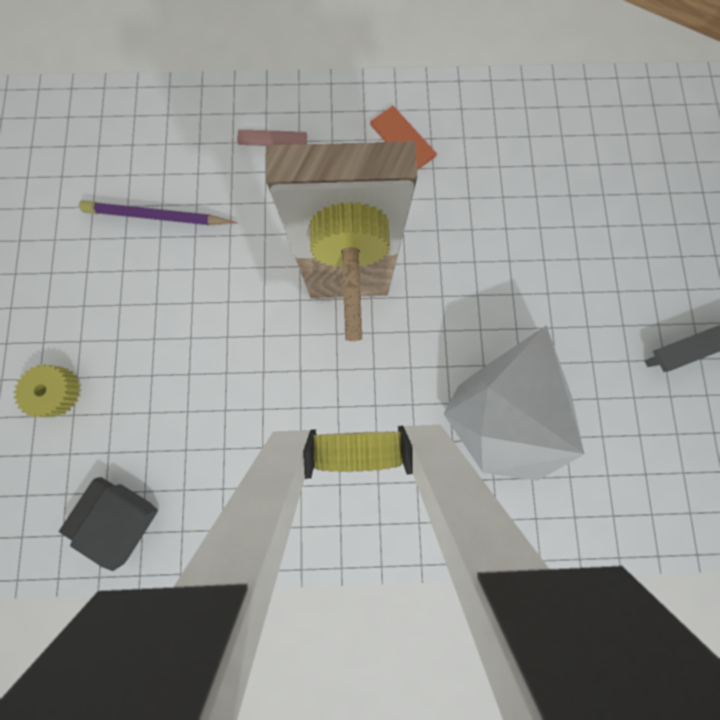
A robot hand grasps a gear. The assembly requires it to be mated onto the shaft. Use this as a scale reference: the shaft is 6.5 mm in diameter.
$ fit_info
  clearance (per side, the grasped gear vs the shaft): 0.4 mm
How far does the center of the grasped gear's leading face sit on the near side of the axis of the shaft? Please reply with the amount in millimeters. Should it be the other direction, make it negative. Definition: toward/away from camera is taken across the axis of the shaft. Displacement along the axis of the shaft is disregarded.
-0.1
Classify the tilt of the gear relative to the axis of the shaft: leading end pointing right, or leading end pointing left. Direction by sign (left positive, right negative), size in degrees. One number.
0
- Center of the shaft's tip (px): (353, 339)
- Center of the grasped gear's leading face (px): (357, 433)
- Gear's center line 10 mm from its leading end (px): (358, 462)
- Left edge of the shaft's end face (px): (345, 339)
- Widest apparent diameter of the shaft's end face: 18 px
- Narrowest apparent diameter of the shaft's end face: 4 px
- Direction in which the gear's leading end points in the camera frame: [-0.04, -0.99, 0.16]
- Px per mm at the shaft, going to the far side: 0.6
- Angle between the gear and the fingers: 73°
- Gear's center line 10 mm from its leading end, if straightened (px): (358, 462)
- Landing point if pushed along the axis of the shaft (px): (353, 339)
